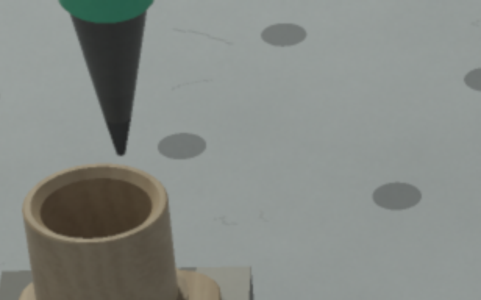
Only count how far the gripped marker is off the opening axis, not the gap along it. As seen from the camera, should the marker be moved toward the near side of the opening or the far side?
far
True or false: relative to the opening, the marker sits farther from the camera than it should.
False
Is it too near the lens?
Yes
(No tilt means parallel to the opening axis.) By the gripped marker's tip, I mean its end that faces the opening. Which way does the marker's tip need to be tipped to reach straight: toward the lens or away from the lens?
Toward the lens, by 9°.
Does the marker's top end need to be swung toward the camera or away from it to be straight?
The top end needs to be swung away from the camera.
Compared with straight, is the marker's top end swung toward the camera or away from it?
The top end is swung toward the camera.
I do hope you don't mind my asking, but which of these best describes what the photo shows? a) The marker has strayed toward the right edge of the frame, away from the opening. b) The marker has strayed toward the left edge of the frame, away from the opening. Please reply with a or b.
a
